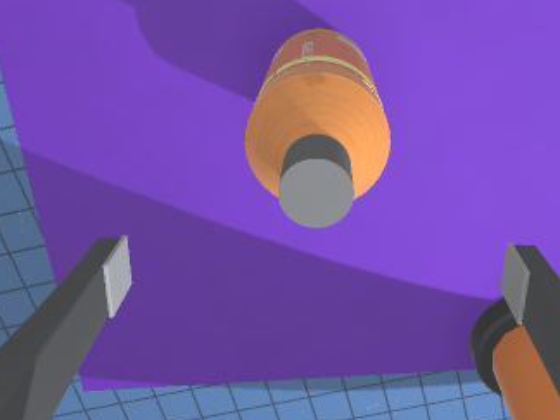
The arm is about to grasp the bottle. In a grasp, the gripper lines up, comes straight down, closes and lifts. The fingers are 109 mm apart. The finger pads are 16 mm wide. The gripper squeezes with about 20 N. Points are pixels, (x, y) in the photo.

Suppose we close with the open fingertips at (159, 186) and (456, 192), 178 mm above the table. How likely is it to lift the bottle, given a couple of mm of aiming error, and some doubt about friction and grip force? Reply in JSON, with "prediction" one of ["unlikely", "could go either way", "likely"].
{"prediction": "could go either way"}
